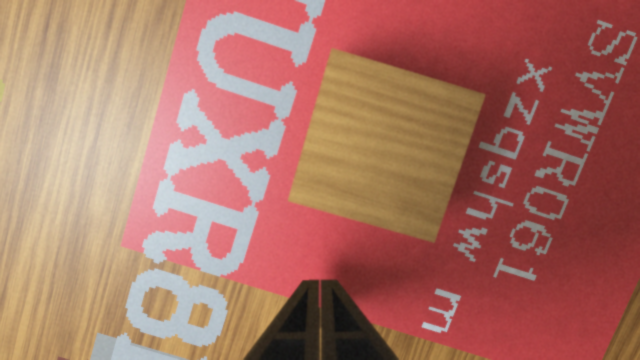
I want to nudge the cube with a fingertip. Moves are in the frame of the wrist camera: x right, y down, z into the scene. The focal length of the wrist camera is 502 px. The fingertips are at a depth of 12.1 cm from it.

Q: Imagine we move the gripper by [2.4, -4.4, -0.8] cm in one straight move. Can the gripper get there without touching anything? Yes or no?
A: No

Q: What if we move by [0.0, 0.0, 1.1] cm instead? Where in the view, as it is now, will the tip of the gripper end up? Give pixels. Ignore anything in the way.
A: [320, 296]

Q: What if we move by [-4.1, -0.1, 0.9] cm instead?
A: [161, 294]

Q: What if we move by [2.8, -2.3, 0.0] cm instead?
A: [437, 210]

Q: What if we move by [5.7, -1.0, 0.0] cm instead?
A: [555, 266]

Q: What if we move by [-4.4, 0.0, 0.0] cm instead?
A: [136, 306]

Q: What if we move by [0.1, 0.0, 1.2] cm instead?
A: [323, 295]
